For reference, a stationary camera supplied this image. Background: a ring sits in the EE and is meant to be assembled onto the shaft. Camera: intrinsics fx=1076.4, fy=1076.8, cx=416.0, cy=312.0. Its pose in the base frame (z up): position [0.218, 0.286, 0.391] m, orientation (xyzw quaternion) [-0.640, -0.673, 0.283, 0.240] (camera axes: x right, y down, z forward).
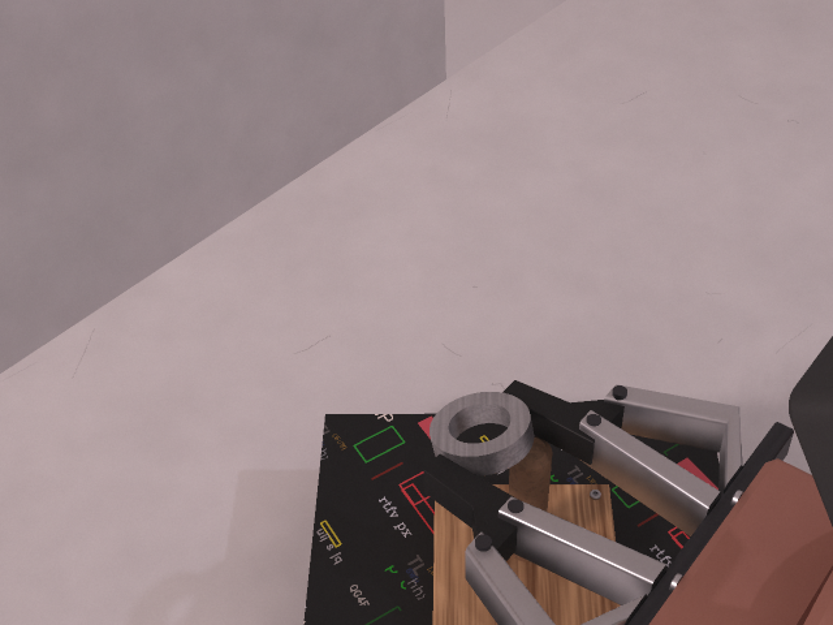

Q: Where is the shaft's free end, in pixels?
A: (531, 448)
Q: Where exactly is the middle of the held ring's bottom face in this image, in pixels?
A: (484, 442)
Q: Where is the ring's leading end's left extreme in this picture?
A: (434, 448)
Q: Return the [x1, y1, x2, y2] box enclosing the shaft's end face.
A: [516, 437, 546, 460]
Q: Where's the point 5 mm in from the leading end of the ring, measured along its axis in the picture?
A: (481, 430)
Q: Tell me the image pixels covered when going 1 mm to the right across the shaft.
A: 3.3
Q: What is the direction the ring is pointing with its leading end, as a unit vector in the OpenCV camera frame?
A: [0.21, 0.83, 0.51]
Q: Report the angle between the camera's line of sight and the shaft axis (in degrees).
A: 36
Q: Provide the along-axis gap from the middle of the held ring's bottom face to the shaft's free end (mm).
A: 4.9
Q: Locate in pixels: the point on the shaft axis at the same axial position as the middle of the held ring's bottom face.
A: (532, 438)
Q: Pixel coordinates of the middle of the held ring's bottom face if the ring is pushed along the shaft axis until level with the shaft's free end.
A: (483, 452)
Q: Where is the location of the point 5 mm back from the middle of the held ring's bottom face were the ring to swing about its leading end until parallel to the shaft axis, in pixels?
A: (484, 432)
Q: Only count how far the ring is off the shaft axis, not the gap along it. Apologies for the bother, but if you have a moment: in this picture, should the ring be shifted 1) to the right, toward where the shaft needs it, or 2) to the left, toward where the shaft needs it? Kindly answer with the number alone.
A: 1
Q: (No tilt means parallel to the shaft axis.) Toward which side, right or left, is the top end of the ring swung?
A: left
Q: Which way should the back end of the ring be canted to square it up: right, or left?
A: It should be canted right.
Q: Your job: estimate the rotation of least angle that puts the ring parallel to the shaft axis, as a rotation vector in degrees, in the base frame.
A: [-11, 14, 0]
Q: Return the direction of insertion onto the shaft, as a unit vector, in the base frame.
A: [0.00, 0.00, -1.00]
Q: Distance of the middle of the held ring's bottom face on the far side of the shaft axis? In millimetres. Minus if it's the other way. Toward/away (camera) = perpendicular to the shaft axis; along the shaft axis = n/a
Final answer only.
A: -2.3
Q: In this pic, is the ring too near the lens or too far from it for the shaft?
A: Too near
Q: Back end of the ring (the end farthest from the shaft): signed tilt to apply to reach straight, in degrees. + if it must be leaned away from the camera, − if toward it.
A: -14°
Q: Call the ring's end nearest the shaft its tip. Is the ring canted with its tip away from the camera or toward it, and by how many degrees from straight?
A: Tip toward the camera, 14°
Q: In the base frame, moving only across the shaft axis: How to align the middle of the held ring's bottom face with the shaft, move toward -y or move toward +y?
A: +y
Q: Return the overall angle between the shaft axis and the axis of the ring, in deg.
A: 18
